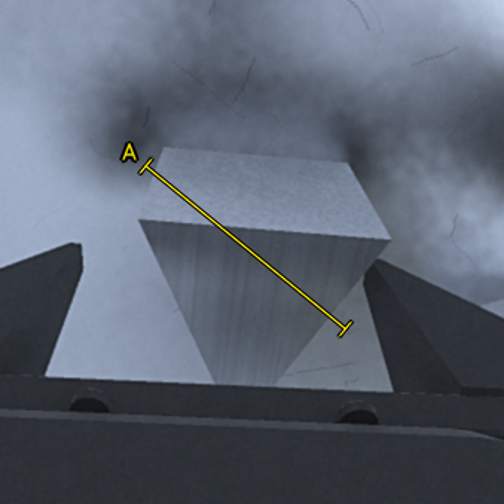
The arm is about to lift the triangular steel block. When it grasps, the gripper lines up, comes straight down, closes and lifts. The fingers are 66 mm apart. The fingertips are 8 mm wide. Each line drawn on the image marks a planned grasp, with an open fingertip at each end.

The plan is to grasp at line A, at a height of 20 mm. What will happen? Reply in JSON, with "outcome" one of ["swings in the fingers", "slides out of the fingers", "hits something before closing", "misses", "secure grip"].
{"outcome": "secure grip"}
